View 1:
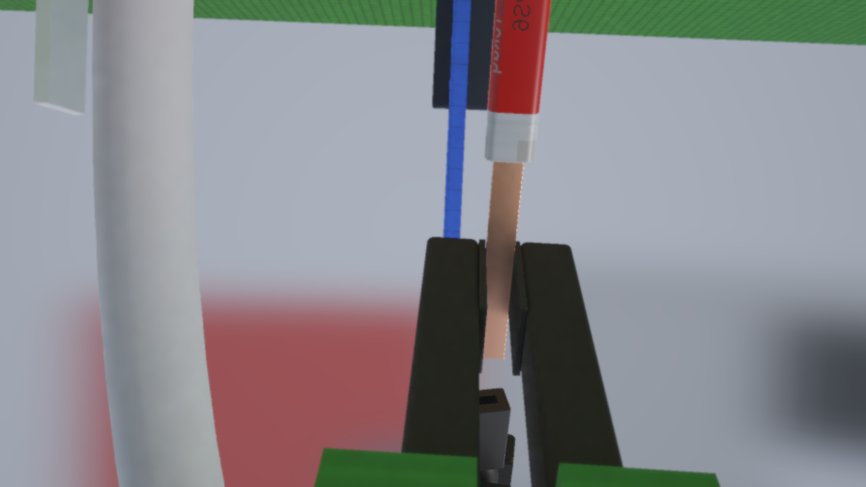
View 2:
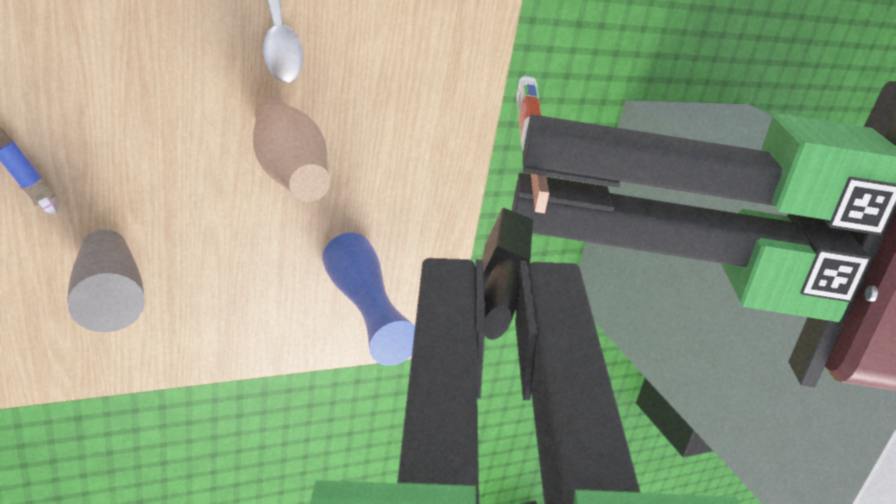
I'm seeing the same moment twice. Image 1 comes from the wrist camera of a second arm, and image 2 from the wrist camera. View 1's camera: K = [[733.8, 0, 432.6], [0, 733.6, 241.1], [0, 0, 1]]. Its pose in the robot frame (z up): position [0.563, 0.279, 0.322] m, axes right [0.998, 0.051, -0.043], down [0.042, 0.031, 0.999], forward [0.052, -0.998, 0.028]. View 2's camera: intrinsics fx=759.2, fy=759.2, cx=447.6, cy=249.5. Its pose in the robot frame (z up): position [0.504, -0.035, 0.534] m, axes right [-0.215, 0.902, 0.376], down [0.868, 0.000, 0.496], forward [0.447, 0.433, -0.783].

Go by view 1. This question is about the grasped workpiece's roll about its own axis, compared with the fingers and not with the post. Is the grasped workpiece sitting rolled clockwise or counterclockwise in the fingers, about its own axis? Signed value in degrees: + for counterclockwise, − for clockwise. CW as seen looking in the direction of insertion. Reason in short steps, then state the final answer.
Across its leading end, its midline runs from (462,402) to (507,397)
Square in the fingers, that would run from (462,396) to (508,403)
So it's rolled about 19° clockwise
Answer: -19
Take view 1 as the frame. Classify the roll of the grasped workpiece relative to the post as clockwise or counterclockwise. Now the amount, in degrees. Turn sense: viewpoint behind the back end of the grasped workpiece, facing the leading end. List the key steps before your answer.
Across its leading end, its midline runs from (462,402) to (507,397)
Matched to the post, that would run from (461,398) to (508,401)
So it's rolled about 13° clockwise
Answer: Clockwise, 13°
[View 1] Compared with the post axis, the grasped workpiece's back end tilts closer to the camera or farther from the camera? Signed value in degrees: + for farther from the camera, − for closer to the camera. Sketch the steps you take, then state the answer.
Leading end at (485,400)
10 mm back along its center line: (482,425)
If it were straight, that would be at (482,427)
The difference has a component of 1.7 px farther from the camera
At about 2.3 px/mm, that's 1.7 / 2.3 = 0.7 mm
Its back end leans asin(0.7 / 10) = 4° that way, so its leading end points closer to the camera
Answer: 4
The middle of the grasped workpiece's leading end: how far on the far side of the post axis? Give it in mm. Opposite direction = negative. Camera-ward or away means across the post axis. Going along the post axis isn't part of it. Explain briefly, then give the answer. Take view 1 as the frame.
View 1: leading end at (485,400), post at (490,354)
View 2: leading end at (508,232), post at (542,202)
Let g be the gap along the axis, d the offset away from view 1's camera, and s the offset to the right in view 1
s ≈ -0.4 mm
In view 1 it looks 12.9 mm out along the axis: 0.81 g - 0.58 d = 12.9
In view 2 it looks -10.2 mm across the axis (right is positive): -0.97 d - 0.25 s = -10.2
Solving: g = 23.5 mm, d = 10.6 mm
Answer: 10.6
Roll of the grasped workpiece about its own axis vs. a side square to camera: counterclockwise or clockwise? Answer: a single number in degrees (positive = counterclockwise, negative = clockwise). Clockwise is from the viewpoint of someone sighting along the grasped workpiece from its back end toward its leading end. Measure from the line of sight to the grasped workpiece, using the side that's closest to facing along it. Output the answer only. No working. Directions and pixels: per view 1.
-17
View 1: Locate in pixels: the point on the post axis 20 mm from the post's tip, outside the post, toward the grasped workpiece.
(485,415)
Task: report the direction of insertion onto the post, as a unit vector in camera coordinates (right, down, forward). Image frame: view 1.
[0.04, -0.89, -0.45]
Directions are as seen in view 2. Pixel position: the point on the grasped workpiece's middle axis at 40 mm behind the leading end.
(499,307)
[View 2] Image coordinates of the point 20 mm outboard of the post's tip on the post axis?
(546,231)
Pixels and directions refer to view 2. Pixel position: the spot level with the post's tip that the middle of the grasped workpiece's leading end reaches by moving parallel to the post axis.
(507,198)
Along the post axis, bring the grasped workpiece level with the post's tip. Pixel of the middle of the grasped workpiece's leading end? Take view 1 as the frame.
(491,332)
